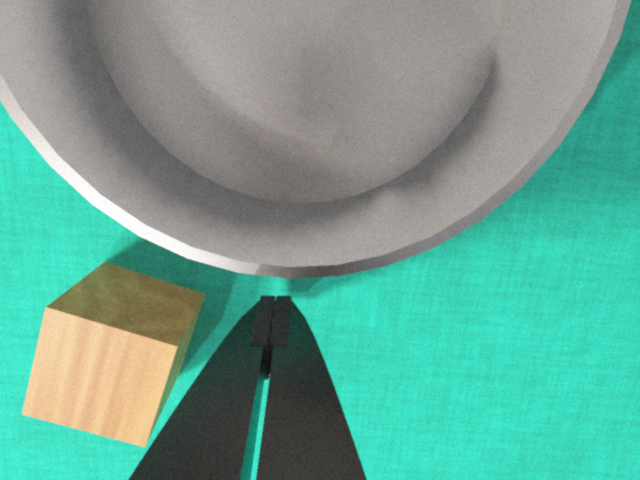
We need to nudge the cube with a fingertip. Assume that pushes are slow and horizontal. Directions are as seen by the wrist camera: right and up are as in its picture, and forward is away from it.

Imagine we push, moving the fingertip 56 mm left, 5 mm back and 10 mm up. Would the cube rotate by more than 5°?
Yes

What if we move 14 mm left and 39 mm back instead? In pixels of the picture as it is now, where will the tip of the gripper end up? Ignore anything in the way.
[214, 332]

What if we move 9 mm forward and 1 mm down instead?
[278, 308]

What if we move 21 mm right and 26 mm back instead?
[334, 324]

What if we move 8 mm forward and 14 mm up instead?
[278, 271]

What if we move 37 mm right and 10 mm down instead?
[376, 337]
